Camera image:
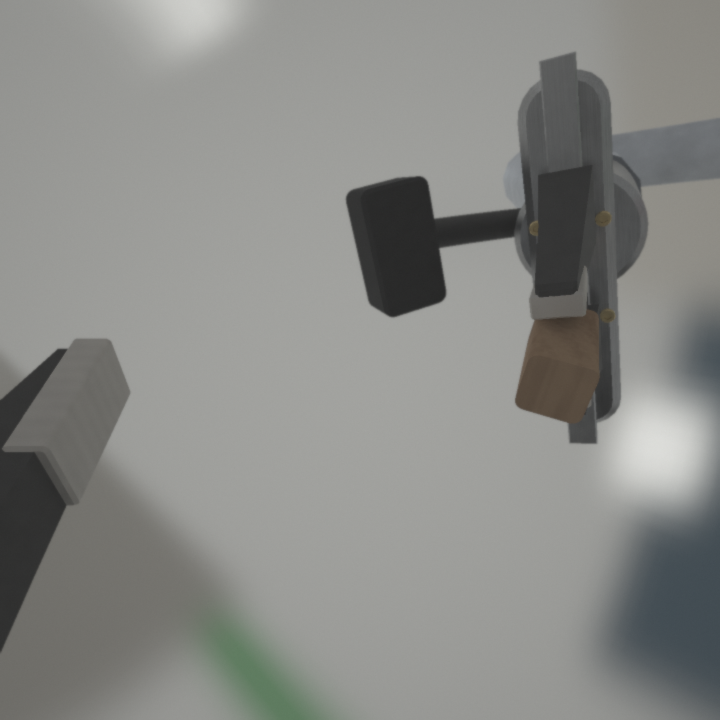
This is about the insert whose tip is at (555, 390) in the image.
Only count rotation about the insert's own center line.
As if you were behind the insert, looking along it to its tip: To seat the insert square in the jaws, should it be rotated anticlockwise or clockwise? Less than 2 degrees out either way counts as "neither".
Clockwise
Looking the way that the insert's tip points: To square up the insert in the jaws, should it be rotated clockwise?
Yes
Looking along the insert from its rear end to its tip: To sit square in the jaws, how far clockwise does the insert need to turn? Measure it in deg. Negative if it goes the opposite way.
21
